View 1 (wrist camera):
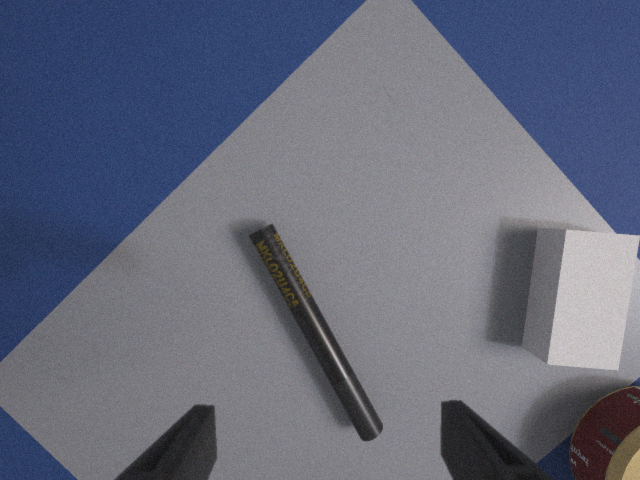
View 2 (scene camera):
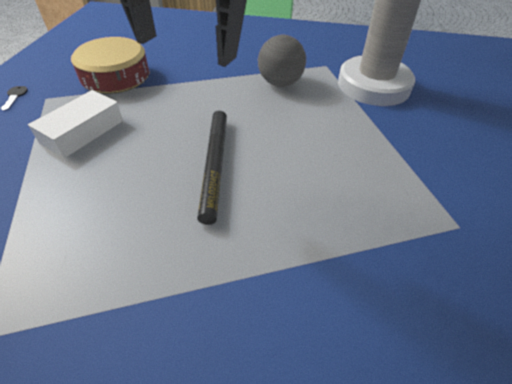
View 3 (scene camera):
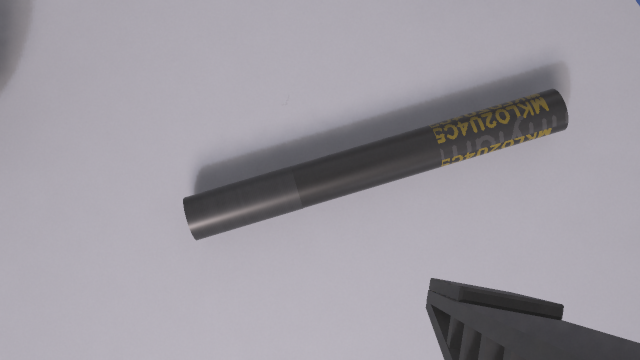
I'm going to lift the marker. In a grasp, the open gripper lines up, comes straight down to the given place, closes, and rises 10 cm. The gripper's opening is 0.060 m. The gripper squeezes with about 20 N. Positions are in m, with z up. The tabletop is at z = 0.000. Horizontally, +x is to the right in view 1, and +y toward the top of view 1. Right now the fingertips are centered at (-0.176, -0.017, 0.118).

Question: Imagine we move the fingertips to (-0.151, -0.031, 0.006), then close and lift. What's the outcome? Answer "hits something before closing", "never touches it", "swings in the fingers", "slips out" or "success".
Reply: hits something before closing

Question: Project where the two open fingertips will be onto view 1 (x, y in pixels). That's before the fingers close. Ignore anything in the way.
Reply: (316, 333) and (416, 331)

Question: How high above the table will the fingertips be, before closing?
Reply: 0.006 m
